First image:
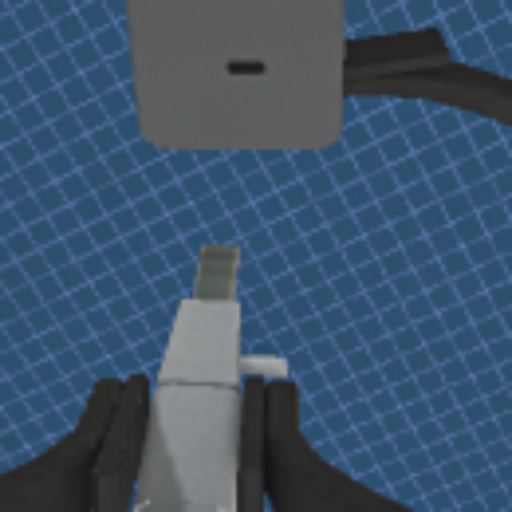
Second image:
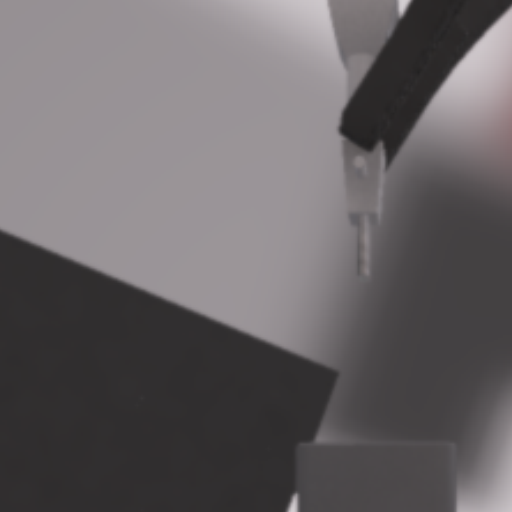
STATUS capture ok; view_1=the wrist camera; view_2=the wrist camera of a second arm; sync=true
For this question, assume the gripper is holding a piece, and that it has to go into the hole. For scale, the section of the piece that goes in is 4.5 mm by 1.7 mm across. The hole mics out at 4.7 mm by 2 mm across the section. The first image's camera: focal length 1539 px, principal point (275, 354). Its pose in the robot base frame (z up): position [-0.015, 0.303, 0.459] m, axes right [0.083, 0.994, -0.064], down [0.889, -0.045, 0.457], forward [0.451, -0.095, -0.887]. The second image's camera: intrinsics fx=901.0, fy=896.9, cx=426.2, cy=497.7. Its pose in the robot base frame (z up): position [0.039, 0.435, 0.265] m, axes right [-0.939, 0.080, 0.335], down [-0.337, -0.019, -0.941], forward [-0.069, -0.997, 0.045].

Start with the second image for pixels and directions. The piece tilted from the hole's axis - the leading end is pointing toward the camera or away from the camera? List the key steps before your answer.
Leading end at (363, 278)
30 mm back along its center line: (364, 108)
If it were straight, that would be at (363, 105)
The difference has a component of 3.0 px away from the camera
At about 2.63 px/mm, that's 3.0 / 2.63 = 1.1 mm
Its back end leans asin(1.1 / 30) = 2° that way, so its leading end points toward the camera
=> toward
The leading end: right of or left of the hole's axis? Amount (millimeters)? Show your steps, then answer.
Leading end at (363, 278), hole at (381, 447)
Gap along the axis ≈ 29.2 mm
Pushed straight in, it lands at (364, 448)
Its miss has a component of 17.2 px left
Scale that way ≈ 5.91 px/mm
Offset = 17.2 / 5.91 = 2.9 mm
=> left, 2.9 mm
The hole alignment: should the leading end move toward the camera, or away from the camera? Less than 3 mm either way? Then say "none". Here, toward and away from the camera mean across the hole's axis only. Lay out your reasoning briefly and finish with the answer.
The second image: leading end at (363, 278), hole at (381, 447)
The first image: leading end at (220, 250), hole at (246, 67)
Let g be the gap along the axis, d the offset away from the second image's camera, and s the offset to the right in the second image
s ≈ -2.9 mm
In the second image it looks 29.0 mm out along the axis: 1.0 g - 0.07 d = 29.0
In the first image it looks -1.3 mm across the axis (right is positive): -0.99 d - 0.15 s = -1.3
Solving: g = 29.1 mm, d = 1.8 mm
=> none
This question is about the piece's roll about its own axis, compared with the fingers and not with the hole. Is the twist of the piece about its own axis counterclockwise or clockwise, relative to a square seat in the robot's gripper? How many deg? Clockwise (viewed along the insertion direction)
0°
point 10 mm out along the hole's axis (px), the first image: (242, 119)
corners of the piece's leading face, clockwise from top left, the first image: (200, 243), (240, 245), (240, 257), (200, 255)
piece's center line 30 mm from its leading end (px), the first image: (191, 462)
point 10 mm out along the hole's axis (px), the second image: (381, 388)
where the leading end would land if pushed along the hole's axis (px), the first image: (233, 87)
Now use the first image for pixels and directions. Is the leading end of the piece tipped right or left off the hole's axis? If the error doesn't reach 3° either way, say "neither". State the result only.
neither
